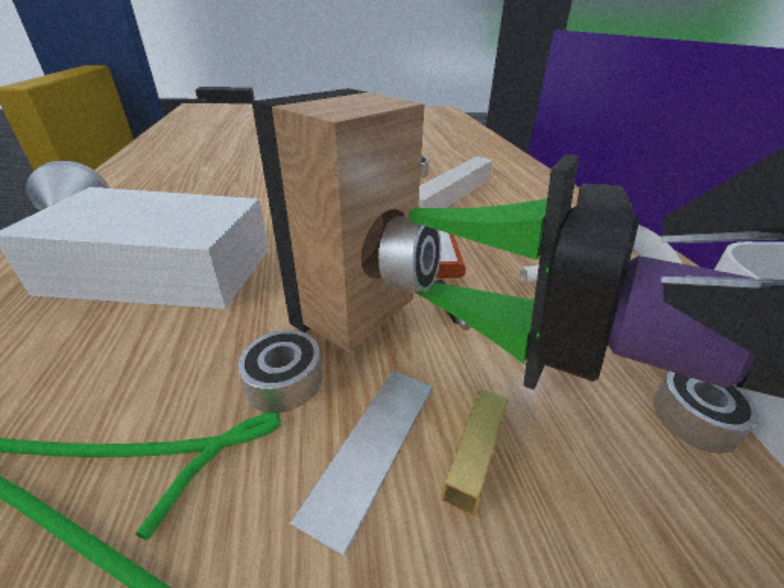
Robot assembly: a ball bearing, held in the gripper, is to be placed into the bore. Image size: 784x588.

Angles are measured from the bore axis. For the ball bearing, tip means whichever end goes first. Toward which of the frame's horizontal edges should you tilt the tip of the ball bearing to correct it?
Toward the top edge

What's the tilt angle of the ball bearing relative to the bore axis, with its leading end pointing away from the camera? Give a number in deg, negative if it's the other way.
-3

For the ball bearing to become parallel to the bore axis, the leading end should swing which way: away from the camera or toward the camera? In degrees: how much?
Away, 3°

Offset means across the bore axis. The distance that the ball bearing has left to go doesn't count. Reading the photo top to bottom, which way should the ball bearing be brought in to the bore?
Toward the top

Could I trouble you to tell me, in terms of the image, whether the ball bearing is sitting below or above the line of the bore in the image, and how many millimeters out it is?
Below, 1.7 mm
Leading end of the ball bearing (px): (396, 252)
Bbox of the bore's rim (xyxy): [361, 209, 407, 278]
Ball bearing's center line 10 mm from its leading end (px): (413, 254)
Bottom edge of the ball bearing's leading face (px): (390, 288)
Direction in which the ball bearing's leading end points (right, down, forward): [-0.92, -0.09, 0.38]
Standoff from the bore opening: 5.6 mm
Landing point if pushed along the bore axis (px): (388, 249)
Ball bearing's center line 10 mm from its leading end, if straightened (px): (411, 258)
